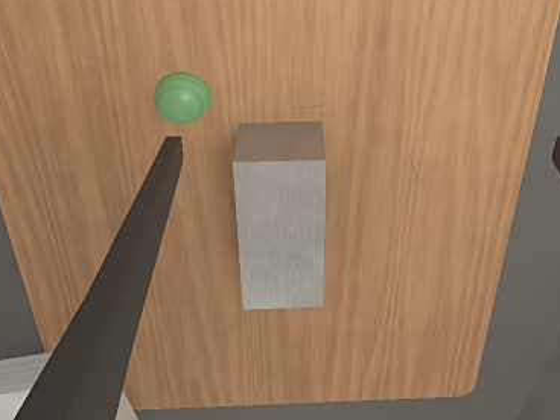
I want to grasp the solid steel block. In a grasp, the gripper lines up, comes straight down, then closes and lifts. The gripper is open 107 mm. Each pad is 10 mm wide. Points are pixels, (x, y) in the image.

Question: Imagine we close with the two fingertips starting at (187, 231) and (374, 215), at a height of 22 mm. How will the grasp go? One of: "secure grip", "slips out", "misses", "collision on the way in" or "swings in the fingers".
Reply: secure grip
